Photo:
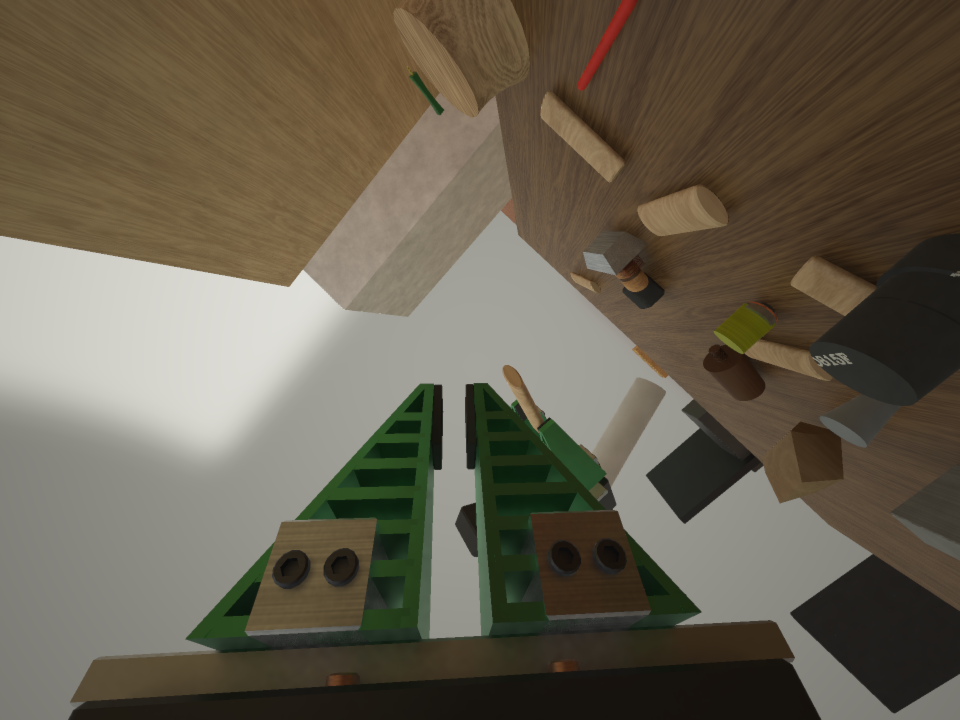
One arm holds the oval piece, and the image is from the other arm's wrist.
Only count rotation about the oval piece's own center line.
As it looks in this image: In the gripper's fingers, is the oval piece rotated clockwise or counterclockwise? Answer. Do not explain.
clockwise
